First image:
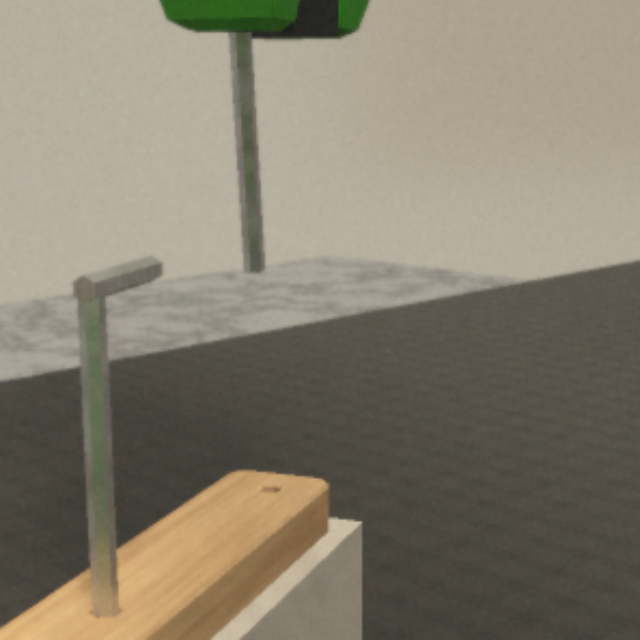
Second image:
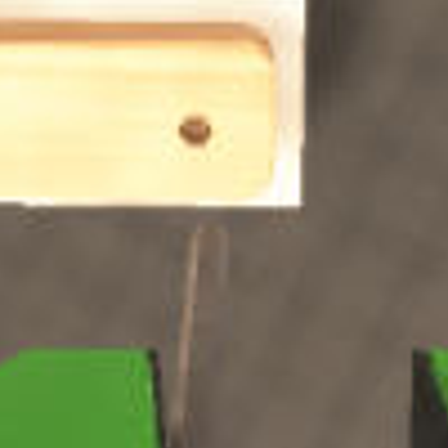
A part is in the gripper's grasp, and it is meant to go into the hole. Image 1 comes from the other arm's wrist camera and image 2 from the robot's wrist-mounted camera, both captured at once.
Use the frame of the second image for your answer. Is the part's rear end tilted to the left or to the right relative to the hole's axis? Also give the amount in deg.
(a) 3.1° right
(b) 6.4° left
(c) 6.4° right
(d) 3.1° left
d

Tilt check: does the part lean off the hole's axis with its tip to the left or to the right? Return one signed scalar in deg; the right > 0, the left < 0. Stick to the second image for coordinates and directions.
+3.1

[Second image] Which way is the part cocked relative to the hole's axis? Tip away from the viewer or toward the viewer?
away

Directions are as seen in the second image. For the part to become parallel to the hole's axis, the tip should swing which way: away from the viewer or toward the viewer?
toward

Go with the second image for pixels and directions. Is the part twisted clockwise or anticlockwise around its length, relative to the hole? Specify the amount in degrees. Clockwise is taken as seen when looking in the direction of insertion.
Unclear from this view: probably between 24.0° clockwise and 11.0° anticlockwise. A closer look or another angle would help.

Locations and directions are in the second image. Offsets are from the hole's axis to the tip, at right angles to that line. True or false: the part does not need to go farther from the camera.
False
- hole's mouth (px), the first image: (269, 488)
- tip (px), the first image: (254, 271)
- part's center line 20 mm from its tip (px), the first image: (246, 132)
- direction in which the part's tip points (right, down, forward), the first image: [0.07, 0.96, 0.28]
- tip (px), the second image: (210, 238)
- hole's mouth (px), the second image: (196, 131)
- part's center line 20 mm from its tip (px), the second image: (202, 337)
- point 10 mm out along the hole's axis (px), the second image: (198, 165)
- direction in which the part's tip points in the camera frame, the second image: [0.09, -0.15, 0.98]
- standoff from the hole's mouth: 33.0 mm
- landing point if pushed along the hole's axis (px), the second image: (201, 111)
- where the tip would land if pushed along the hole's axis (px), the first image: (258, 486)

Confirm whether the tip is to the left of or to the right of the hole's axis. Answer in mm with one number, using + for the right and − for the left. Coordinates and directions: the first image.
-1.7
